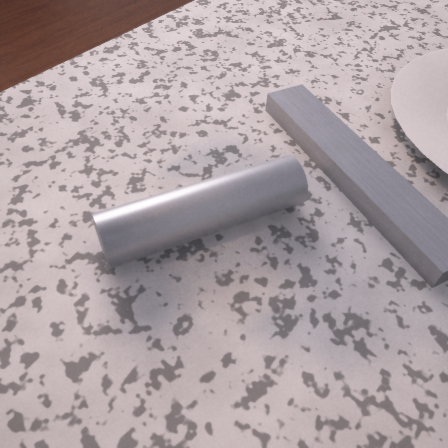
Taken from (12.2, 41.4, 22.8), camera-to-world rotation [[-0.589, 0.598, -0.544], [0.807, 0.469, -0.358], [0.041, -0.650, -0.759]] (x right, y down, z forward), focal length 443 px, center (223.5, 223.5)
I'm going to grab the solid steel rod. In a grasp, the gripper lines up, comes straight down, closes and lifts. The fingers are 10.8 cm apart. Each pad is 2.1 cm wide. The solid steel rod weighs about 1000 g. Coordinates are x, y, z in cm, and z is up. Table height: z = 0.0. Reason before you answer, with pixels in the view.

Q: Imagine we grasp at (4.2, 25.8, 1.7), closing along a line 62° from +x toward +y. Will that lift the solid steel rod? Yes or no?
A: Open fingertips: (54, 190) and (100, 326)
Their height above the table: 1.7 cm
Way in: clear.
Between the pads: nothing. They close 0.5 cm to the side of it.
Answer: No
